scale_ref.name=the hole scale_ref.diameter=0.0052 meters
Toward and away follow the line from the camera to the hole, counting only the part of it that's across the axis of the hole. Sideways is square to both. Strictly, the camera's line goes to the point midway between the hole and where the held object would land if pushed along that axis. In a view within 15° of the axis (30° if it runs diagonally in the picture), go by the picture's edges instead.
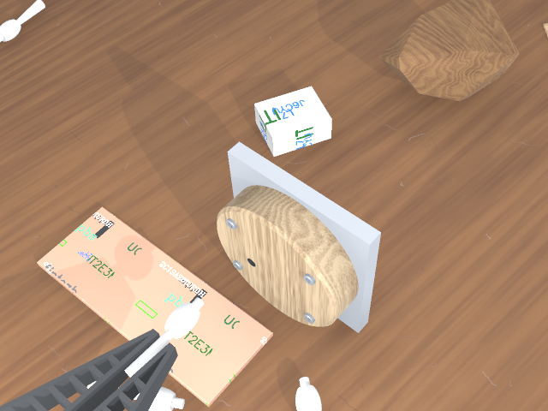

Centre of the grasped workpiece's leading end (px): (200, 300)
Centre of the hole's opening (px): (251, 262)
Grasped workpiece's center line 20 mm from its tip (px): (170, 332)
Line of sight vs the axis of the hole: 69°
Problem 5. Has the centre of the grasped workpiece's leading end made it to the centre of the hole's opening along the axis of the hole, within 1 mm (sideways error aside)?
No
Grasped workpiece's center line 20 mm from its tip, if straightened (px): (169, 331)
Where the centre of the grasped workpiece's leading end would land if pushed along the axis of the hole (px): (245, 257)
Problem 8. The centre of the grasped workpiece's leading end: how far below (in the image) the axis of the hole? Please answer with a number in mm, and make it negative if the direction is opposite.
-4
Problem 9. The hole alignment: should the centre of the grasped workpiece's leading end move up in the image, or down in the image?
Down
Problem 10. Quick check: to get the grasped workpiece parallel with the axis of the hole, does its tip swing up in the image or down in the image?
Down
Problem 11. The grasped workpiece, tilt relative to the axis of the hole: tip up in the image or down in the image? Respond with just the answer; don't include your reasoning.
Up
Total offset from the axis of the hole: 4 mm
